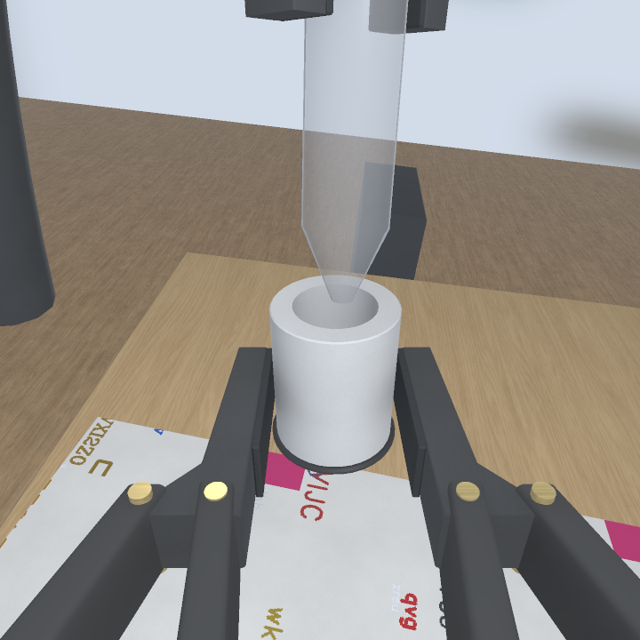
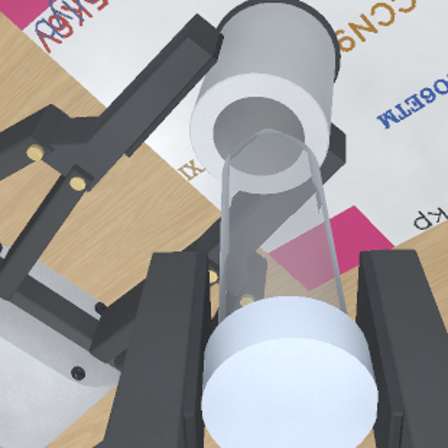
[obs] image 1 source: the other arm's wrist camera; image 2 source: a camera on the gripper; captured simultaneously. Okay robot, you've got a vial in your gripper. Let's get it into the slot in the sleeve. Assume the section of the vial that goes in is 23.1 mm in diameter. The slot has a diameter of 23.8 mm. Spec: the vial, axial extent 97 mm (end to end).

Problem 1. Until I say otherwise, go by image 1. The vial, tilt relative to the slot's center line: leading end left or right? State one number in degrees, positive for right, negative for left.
-1
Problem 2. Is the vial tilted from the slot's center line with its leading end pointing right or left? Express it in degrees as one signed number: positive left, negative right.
1
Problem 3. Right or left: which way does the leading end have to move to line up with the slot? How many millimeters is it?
Left, 2 mm
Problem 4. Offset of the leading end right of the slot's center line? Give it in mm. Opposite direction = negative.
2
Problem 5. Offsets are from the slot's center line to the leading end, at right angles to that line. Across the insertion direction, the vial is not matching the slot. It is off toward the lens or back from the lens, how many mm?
Back from the lens, 2 mm.
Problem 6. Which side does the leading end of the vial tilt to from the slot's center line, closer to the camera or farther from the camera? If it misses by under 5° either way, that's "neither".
Closer
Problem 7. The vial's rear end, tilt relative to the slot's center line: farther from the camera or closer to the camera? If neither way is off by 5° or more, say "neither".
Farther
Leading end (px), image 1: (341, 299)
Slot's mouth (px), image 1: (335, 305)
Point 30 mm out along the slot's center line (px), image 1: (336, 199)
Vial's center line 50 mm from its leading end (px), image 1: (351, 104)
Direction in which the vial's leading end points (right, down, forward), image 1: [-0.03, 0.92, 0.39]
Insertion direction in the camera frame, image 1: [0.00, 0.84, 0.54]
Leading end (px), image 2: (267, 138)
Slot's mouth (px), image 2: (258, 137)
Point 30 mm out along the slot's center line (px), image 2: (244, 206)
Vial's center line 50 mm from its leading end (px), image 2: (276, 244)
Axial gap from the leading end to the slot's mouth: 1 mm
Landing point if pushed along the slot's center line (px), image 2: (268, 137)
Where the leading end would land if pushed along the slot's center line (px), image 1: (341, 301)
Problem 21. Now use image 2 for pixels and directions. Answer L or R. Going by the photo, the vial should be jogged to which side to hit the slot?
L
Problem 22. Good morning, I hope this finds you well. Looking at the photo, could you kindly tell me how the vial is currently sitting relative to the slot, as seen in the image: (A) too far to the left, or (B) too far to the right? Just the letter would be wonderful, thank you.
B
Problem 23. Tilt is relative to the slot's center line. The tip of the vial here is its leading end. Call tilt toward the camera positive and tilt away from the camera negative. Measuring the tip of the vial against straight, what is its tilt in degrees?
-7°
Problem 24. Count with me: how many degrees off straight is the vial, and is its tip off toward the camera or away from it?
7 degrees, away from the camera.
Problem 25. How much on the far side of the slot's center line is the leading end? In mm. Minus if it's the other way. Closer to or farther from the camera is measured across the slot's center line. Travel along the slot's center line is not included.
0
